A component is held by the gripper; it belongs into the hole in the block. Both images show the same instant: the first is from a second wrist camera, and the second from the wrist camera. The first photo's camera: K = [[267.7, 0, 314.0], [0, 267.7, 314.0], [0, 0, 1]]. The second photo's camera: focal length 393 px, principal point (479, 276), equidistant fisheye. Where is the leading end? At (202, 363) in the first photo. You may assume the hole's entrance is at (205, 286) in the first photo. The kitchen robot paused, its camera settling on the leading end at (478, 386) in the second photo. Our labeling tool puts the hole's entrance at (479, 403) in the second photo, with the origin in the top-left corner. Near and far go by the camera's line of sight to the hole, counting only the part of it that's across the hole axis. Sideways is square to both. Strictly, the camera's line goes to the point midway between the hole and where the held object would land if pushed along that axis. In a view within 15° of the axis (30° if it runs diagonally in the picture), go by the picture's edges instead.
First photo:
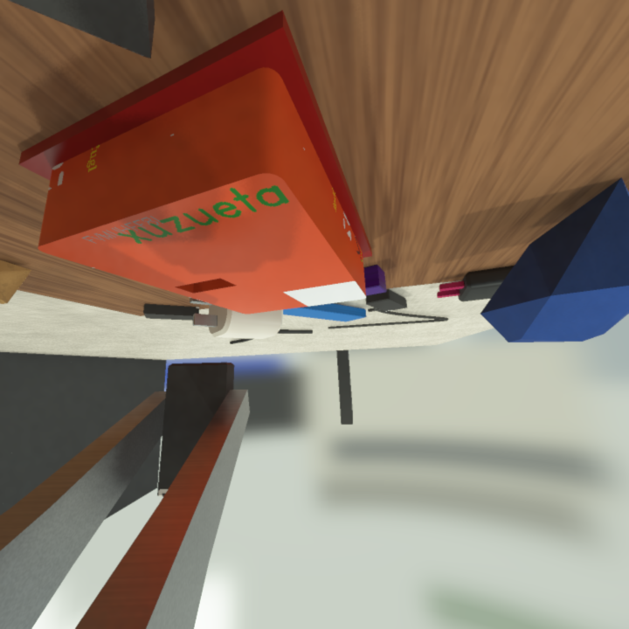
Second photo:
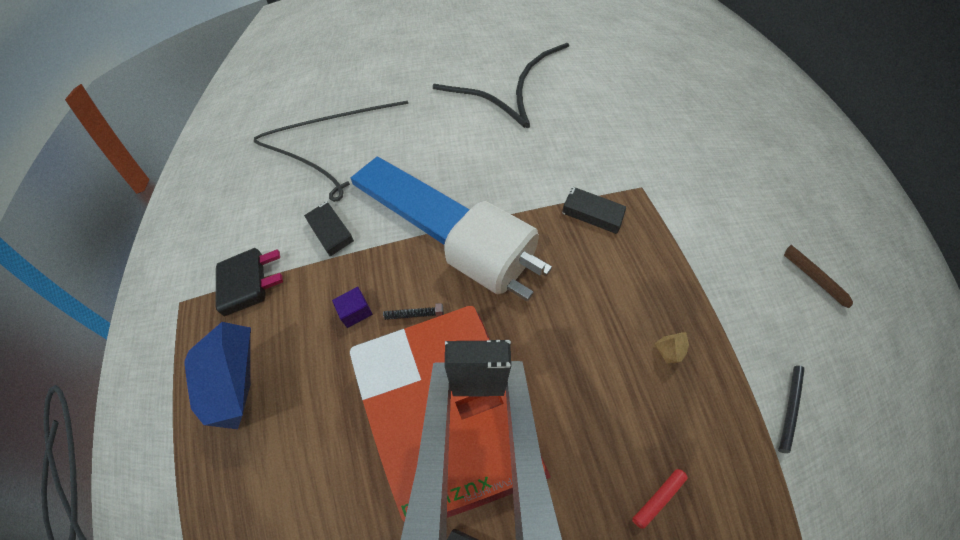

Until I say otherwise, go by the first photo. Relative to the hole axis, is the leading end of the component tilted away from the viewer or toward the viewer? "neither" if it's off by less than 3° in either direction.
neither
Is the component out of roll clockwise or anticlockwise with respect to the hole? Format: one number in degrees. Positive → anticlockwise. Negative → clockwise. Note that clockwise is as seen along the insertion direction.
-20
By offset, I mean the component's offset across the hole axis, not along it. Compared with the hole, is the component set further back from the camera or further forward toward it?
Further back
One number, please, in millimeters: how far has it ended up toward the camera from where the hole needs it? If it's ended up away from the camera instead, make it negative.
-1.0 mm
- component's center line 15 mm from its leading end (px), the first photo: (200, 404)
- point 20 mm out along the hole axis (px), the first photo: (203, 335)
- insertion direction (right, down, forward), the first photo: [-0.04, -0.98, 0.21]
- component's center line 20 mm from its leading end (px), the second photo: (478, 373)
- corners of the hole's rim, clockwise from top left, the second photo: (454, 401), (496, 386), (503, 403), (461, 420)
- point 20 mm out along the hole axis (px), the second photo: (478, 394)
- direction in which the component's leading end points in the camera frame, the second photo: [0.00, 0.51, 0.86]
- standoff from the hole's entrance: 30.4 mm
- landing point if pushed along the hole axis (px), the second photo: (479, 401)
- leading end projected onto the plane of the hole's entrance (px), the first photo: (206, 287)
